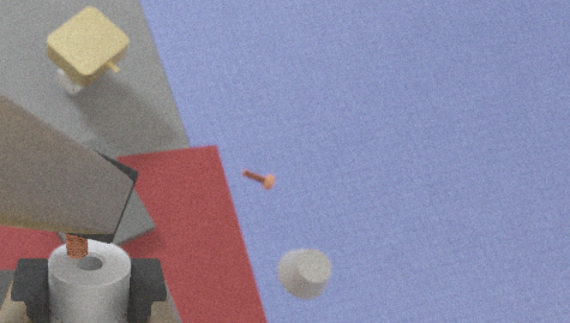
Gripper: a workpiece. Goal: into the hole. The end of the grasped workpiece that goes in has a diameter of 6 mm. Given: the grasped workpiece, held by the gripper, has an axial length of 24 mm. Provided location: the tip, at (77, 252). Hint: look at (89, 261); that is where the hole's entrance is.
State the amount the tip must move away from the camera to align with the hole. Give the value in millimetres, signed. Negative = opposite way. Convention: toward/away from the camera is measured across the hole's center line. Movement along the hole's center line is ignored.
-3.3
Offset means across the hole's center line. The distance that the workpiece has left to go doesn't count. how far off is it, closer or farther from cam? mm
farther, 3.3 mm
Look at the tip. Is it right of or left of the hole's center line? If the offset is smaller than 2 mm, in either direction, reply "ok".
left
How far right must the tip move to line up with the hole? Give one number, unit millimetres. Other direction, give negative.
3.1
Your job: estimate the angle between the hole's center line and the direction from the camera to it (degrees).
55
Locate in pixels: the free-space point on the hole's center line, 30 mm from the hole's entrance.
(91, 157)
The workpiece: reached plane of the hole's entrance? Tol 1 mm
yes
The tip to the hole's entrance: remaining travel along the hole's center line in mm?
0.6 mm
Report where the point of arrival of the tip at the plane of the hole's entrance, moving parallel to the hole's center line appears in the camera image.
(77, 254)
